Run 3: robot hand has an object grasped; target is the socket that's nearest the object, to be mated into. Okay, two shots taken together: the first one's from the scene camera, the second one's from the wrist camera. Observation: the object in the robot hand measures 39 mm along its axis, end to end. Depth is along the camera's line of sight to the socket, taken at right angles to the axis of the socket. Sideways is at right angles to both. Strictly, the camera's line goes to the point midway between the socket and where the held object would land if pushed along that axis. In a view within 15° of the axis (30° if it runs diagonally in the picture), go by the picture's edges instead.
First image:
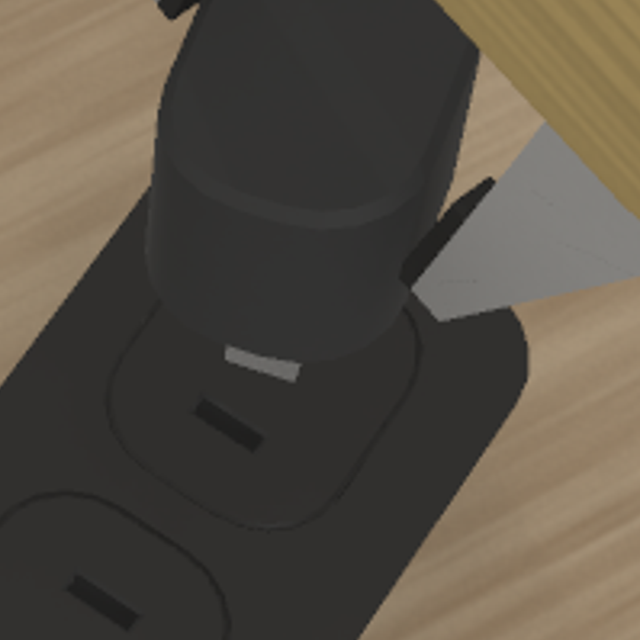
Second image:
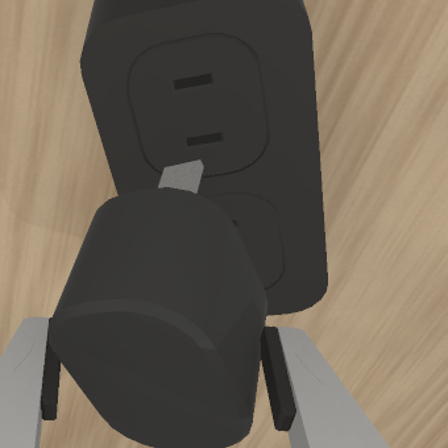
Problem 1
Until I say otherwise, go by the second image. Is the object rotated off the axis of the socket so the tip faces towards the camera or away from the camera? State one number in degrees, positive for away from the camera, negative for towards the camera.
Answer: -1
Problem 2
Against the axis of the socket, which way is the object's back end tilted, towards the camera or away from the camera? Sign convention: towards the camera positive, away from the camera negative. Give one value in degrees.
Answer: -1
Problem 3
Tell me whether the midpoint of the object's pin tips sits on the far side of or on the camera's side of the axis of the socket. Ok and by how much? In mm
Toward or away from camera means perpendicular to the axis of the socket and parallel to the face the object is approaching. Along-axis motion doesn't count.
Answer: Far side, 4 mm
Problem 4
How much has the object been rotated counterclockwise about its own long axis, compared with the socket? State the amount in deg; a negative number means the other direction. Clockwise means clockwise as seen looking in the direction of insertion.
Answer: +12
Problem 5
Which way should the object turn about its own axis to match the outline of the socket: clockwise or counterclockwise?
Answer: Clockwise
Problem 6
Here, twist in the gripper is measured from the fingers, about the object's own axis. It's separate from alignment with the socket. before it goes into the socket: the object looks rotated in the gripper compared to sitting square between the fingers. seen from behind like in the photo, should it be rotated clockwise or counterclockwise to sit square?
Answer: clockwise
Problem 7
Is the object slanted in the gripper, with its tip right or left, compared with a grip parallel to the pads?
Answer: Right
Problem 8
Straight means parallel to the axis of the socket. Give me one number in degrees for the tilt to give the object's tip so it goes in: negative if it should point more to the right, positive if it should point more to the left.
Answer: +10°
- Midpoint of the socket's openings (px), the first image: (264, 373)
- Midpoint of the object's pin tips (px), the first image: (285, 308)
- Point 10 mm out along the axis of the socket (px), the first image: (289, 328)
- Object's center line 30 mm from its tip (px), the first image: (315, 116)
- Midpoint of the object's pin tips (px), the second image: (198, 194)
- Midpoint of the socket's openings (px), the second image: (198, 112)
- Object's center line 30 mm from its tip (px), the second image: (162, 335)
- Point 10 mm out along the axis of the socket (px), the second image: (199, 143)
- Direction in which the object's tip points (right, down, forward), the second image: [0.29, -0.67, 0.69]
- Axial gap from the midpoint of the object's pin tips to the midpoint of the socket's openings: 19 mm
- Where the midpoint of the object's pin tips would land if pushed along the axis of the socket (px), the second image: (196, 130)
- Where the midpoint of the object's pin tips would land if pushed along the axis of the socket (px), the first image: (235, 398)
